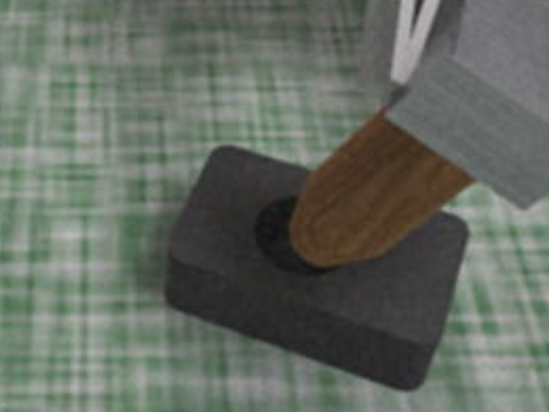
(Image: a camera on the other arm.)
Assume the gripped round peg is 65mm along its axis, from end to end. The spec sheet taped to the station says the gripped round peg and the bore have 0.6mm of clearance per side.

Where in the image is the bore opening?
[303, 234]

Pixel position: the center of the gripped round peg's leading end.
[314, 239]

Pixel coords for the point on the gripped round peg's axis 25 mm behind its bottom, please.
[388, 177]

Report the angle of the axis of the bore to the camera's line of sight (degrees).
38

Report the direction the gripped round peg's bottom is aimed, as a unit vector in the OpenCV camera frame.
[-0.40, 0.56, 0.73]

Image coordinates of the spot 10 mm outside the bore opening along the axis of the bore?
[309, 206]

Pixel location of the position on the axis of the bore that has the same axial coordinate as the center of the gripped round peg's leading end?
[311, 193]

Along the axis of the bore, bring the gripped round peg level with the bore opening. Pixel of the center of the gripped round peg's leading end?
[305, 280]

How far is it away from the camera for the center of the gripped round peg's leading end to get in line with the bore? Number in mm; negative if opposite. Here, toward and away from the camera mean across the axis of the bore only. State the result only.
11.7

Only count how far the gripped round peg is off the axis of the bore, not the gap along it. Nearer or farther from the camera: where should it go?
farther

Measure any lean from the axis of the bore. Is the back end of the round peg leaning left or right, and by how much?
Right, 25°

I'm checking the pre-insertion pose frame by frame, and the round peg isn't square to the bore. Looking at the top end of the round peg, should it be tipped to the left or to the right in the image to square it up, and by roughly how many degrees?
To the left, about 25°
